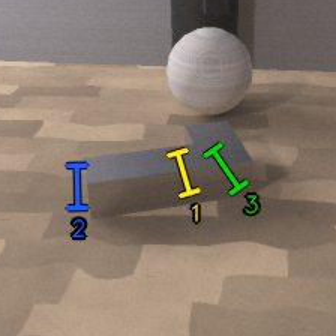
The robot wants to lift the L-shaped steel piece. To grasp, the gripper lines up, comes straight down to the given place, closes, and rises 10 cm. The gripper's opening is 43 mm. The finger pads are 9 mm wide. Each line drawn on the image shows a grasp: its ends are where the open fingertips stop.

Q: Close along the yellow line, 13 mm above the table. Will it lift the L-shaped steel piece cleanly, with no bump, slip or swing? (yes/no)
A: yes
